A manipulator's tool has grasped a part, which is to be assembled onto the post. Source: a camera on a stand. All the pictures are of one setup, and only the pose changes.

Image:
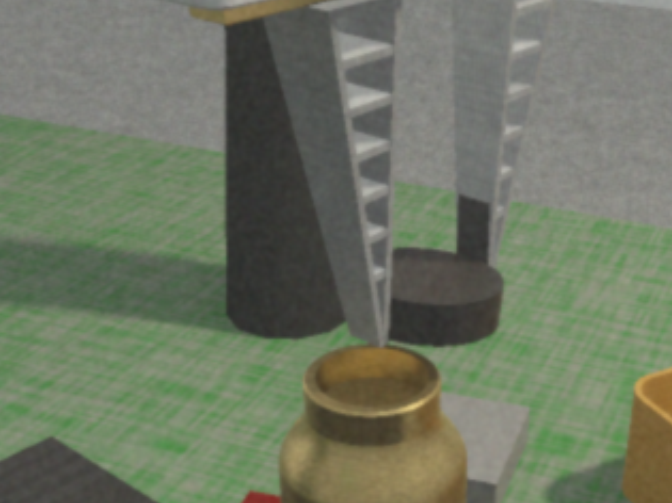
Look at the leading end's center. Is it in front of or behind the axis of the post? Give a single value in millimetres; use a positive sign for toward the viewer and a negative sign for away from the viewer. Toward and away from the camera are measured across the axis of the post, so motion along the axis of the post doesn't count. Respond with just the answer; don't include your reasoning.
-17
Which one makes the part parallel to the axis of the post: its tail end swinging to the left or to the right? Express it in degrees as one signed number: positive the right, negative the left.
-4
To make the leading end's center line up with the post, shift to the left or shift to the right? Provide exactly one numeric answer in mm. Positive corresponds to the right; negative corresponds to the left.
-14
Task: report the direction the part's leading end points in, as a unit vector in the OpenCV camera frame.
[-0.11, 0.89, 0.44]

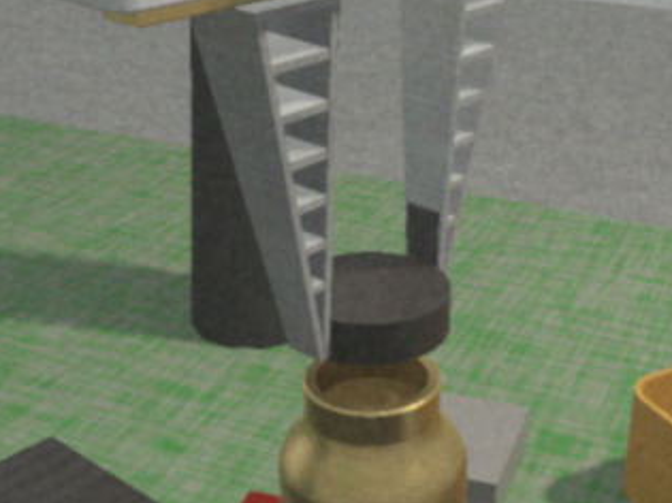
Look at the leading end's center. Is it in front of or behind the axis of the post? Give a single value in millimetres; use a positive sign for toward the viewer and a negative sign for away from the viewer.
-6
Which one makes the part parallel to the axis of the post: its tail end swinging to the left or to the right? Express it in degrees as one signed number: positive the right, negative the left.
0
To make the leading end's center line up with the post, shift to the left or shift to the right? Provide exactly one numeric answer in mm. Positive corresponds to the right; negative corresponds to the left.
0
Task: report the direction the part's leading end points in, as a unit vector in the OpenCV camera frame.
[-0.04, 0.85, 0.52]

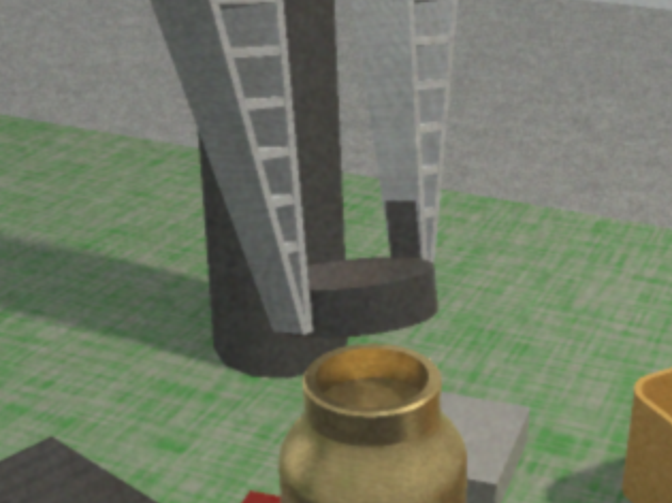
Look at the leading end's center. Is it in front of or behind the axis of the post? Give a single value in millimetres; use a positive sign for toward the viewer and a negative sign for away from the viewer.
-3
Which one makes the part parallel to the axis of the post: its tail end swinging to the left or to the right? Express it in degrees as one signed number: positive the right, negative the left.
5
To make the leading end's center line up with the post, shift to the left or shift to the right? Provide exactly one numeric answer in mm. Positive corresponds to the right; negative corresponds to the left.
3
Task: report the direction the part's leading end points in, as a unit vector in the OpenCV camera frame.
[0.08, 0.96, 0.28]

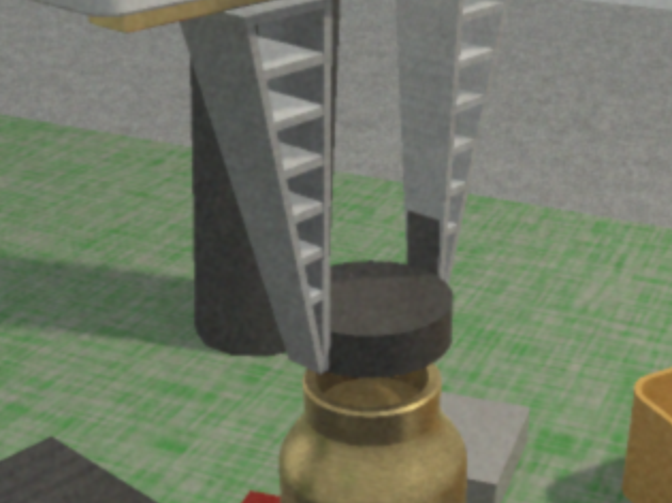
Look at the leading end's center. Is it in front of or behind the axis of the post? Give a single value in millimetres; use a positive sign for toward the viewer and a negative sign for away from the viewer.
0
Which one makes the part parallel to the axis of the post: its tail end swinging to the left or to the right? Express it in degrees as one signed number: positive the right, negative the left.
0
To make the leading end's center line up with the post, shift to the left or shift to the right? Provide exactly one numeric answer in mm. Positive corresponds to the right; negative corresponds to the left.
0
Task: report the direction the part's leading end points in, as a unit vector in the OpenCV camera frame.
[-0.04, 0.85, 0.52]
